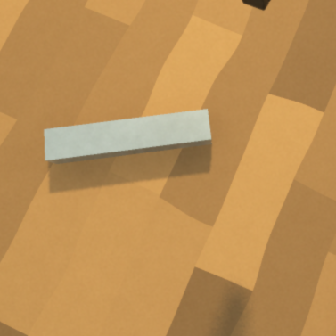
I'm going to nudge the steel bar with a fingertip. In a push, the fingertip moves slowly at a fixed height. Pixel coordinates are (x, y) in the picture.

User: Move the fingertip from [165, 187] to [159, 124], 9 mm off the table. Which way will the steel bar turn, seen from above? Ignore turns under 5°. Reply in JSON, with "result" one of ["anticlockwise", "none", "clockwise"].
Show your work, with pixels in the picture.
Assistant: In the picture, it goes mostly up.
The center of mass is at [130, 136].
The push's line passes right of the center of mass.
Pushing up, right of the center of mass, turns it counterclockwise.
Answer: {"result": "anticlockwise"}
